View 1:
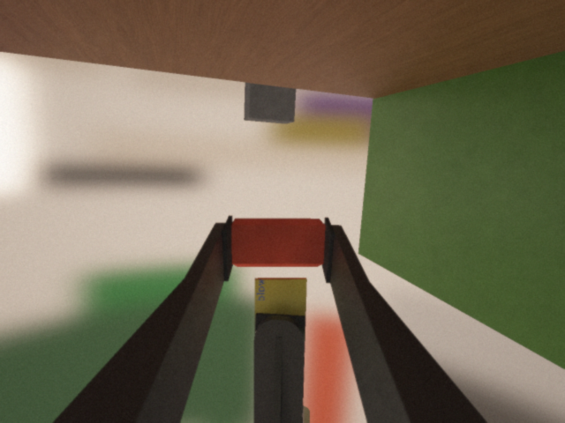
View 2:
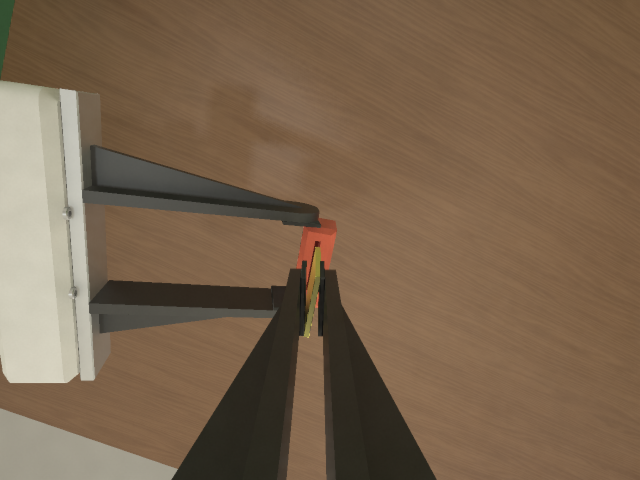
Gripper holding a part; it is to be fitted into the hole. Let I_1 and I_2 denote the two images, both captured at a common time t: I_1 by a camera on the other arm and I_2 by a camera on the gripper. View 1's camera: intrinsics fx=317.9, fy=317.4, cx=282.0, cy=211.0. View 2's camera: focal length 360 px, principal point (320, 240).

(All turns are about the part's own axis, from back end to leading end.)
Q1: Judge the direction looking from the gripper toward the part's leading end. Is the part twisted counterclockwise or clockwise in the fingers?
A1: Clockwise
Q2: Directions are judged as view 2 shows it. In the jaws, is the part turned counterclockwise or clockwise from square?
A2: Clockwise
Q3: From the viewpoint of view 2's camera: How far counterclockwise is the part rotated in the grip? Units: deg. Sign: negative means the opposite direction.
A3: -9
